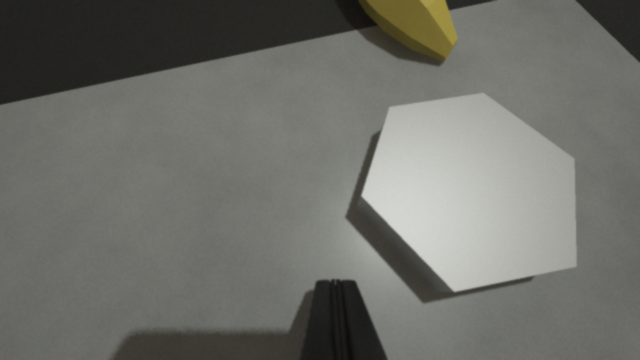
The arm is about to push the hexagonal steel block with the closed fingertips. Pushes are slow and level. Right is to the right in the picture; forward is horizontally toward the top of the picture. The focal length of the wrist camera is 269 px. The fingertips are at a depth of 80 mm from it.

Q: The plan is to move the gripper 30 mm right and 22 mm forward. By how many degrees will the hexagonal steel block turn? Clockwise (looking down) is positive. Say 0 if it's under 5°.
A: 0

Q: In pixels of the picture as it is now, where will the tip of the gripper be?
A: (424, 213)

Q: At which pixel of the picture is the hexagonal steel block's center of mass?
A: (460, 185)

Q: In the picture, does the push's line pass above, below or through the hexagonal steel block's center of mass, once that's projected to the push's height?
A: Through it
